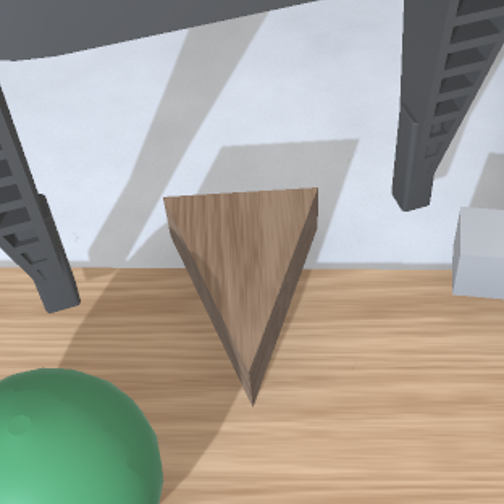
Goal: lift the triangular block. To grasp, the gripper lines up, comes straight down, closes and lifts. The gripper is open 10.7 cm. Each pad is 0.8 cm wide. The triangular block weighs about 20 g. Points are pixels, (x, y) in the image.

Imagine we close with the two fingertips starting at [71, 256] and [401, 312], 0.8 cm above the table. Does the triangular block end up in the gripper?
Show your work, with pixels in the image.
Way in: clear.
The fingers overlap it by 1.1 cm from their tips.
Width at the pads: 3.3 cm
Once gripped, the pads press on it about 20° from head-on.
Weight: about 20 g
Center of mass: [245, 265], 0.7 cm horizontally from the middle of where it's gripped
The pads can hold that.
Answer: Yes.
